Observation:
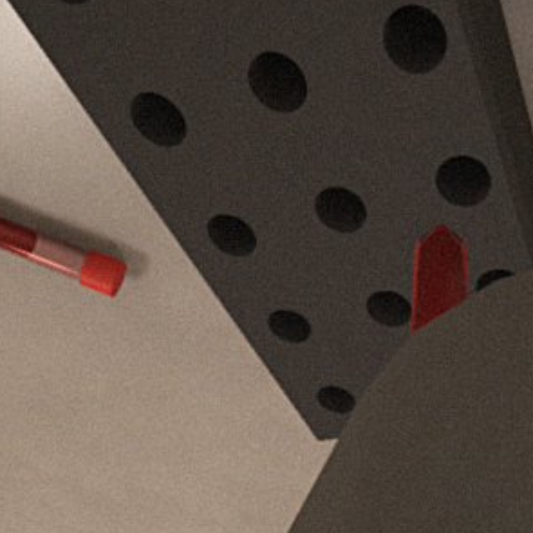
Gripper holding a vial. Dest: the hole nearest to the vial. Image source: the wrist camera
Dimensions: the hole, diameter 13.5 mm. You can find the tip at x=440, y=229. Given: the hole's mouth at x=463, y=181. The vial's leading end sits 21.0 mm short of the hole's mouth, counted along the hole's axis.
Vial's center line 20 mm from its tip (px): x=440, y=280
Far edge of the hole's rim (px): x=457, y=205
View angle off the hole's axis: 31.9°
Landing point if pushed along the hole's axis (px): x=453, y=177
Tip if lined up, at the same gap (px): x=451, y=233
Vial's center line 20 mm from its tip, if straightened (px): x=426, y=287
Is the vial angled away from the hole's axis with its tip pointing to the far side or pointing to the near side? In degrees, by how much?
7.0° to the far side
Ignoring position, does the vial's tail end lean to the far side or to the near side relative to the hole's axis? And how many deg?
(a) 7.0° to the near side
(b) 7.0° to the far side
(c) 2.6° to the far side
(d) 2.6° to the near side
a
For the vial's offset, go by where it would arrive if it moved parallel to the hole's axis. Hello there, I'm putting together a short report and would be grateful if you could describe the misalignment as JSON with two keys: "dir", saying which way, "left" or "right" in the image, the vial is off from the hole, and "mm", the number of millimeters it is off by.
{"dir": "left", "mm": 2}
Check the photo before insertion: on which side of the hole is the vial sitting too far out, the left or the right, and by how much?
The left, 2 mm
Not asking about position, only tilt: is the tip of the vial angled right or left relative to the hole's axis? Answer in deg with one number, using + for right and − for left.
-7.0
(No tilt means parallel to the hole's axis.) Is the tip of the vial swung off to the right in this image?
No.
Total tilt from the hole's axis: 9.9°
